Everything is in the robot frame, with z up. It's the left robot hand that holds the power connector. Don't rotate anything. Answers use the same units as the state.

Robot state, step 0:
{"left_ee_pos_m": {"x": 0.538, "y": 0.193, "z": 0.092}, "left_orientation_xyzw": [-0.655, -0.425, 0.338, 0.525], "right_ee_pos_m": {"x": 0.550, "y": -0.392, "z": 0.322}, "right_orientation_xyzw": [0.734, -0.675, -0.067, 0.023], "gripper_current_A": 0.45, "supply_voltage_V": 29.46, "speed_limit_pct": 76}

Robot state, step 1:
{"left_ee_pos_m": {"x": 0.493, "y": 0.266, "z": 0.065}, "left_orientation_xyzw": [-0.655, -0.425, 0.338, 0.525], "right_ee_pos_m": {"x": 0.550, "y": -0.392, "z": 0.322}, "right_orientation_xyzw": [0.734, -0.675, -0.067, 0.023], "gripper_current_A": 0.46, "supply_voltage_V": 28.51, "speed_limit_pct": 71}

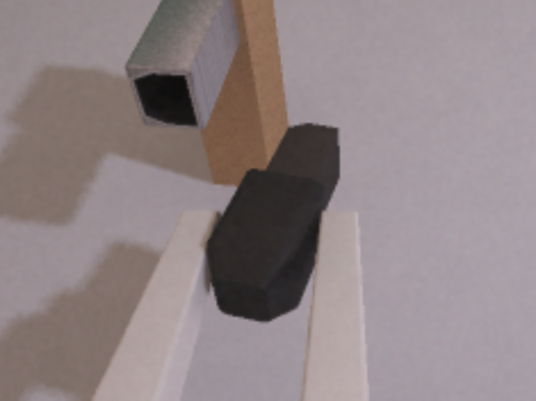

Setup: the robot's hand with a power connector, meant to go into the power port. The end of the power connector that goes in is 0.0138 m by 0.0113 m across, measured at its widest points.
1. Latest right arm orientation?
[0.734, -0.675, -0.067, 0.023]
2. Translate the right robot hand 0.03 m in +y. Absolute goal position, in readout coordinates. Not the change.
{"x": 0.550, "y": -0.362, "z": 0.322}
